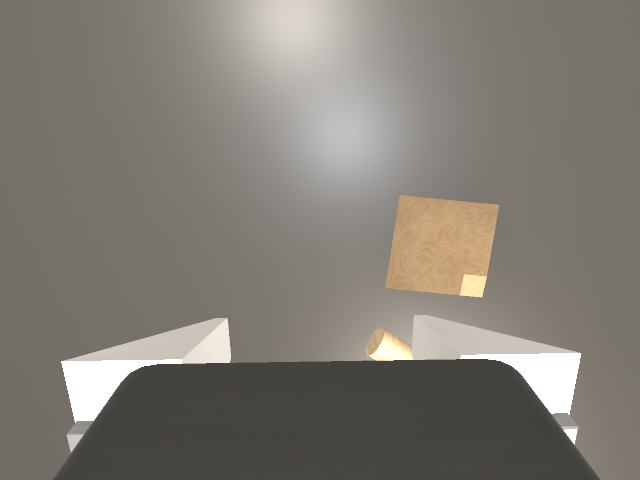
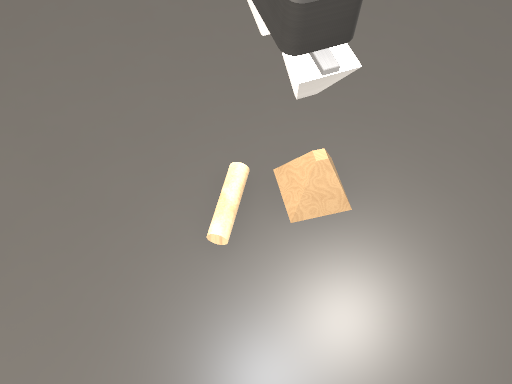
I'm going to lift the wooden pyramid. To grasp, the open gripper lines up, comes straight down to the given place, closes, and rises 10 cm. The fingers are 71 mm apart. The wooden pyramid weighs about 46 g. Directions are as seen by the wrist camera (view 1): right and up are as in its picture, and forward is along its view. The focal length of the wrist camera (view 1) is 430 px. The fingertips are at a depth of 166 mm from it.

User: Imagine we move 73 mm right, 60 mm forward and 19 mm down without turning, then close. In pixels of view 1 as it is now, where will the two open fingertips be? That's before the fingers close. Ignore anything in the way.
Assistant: (391, 347) and (526, 344)

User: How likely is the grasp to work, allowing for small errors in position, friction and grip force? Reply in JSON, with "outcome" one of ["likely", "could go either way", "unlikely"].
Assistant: {"outcome": "unlikely"}
